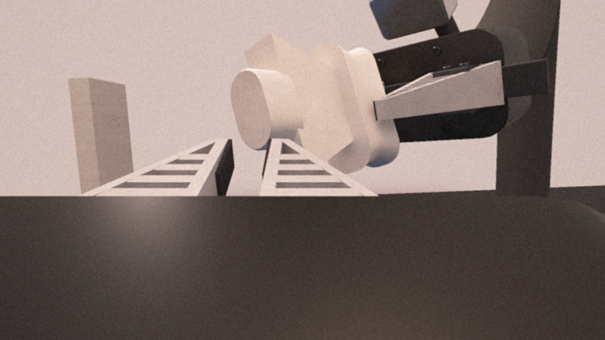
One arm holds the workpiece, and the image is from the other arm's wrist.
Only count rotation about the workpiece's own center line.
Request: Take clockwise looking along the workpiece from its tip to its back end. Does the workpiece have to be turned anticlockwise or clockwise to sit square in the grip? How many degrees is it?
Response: 14° clockwise
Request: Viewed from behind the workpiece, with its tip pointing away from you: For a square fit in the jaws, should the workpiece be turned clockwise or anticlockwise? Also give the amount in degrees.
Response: 14° anticlockwise
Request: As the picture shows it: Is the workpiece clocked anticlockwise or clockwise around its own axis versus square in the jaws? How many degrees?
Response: 14° anticlockwise
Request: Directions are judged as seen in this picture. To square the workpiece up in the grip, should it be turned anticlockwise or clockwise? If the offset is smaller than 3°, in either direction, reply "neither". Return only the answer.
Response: Clockwise
